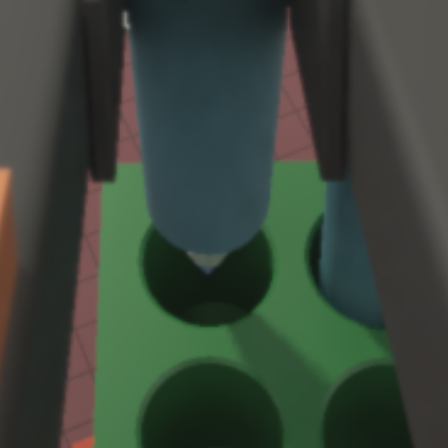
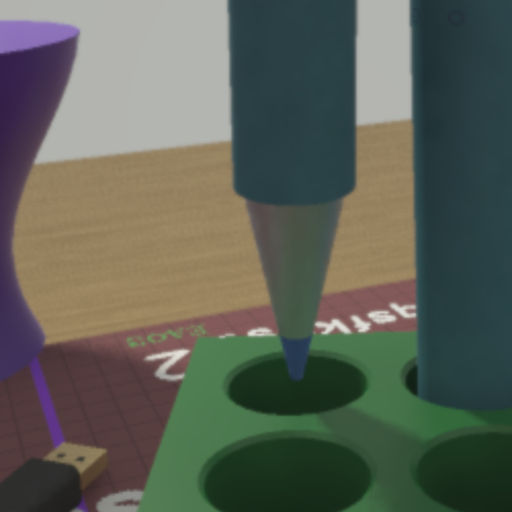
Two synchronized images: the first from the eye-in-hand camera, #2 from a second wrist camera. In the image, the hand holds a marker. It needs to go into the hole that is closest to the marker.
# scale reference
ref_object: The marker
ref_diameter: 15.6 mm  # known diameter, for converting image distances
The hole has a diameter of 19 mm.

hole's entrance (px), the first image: [207, 260]
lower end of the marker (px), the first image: [207, 267]
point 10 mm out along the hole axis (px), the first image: [204, 231]
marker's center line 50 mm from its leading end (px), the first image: [206, 115]
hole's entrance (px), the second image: [297, 380]
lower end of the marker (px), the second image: [296, 377]
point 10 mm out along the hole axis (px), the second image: [294, 310]
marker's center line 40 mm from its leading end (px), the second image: [293, 86]
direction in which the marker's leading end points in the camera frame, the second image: [0.00, 0.96, 0.27]
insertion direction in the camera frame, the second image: [0.04, 0.98, 0.20]
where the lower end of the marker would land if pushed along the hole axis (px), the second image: [296, 385]
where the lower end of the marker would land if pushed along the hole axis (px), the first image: [207, 271]

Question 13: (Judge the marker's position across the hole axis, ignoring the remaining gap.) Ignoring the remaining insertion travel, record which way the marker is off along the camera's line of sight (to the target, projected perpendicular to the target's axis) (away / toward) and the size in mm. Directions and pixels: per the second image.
Toward, 2 mm

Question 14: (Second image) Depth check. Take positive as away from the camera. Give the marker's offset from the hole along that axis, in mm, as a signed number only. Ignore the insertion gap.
-2

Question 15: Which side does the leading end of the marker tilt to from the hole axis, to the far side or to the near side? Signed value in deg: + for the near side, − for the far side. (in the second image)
-4

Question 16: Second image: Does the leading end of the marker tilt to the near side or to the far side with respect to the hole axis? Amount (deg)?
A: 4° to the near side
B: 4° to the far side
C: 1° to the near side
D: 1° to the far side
B

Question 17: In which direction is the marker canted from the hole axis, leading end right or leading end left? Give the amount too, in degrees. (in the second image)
left, 2°
